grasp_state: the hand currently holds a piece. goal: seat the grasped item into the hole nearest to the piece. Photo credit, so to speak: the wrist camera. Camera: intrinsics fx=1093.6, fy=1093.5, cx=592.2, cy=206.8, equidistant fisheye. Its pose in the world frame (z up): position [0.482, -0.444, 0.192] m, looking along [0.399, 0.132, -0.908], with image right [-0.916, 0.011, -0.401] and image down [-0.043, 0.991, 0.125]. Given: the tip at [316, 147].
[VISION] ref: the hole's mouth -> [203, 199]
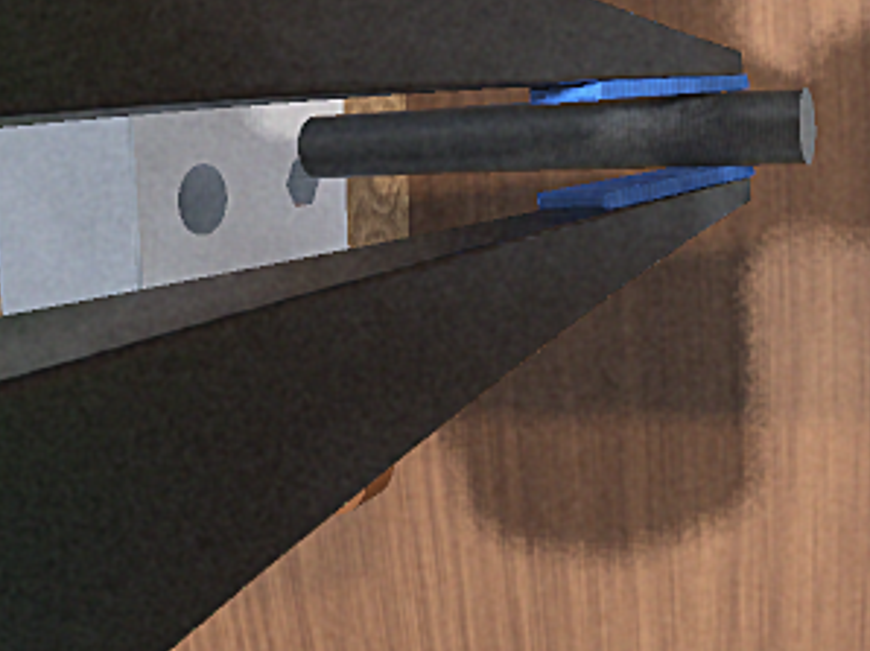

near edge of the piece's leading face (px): [297, 145]
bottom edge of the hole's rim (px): [202, 235]
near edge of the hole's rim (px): [178, 199]
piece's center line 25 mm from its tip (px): [467, 139]
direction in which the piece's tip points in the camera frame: [-0.92, 0.01, 0.40]
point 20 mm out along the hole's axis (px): [302, 205]
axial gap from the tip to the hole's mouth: 22.1 mm
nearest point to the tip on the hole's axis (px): [313, 205]
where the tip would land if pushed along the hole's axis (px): [206, 145]
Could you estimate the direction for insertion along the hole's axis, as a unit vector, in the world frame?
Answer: [1.00, 0.00, 0.00]
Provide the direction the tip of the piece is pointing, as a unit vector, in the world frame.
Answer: [1.00, 0.05, 0.01]
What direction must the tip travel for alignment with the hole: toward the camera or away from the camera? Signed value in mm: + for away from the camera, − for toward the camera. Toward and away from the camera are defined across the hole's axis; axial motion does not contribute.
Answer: -0.2
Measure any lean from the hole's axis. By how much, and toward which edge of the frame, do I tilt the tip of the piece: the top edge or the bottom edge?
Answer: 3° toward the top edge
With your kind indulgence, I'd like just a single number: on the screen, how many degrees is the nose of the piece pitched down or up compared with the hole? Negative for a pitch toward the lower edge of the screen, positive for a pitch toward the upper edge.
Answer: -3°
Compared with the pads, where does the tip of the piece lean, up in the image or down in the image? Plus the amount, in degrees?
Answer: 1° up
